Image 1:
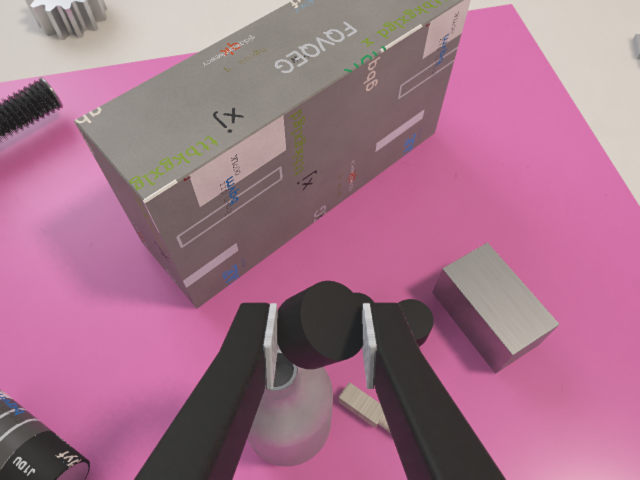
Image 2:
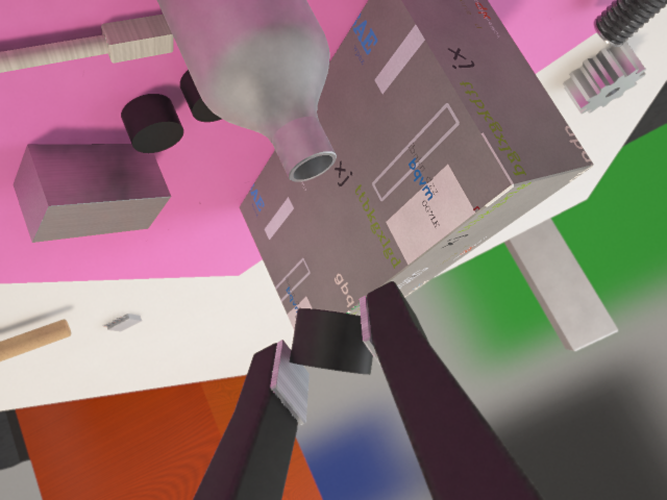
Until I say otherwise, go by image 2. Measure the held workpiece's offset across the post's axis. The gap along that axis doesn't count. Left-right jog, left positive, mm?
-10.2 mm
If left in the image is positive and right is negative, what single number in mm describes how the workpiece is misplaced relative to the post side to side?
+10.2 mm
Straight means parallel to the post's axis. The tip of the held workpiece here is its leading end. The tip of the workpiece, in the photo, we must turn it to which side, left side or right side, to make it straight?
left
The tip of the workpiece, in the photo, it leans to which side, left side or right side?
right
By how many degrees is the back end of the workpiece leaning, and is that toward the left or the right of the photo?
34°, toward the left.
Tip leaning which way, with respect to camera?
Toward the camera.
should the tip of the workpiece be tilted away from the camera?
yes
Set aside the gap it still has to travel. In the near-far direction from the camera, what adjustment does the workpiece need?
Move it nearer the camera.
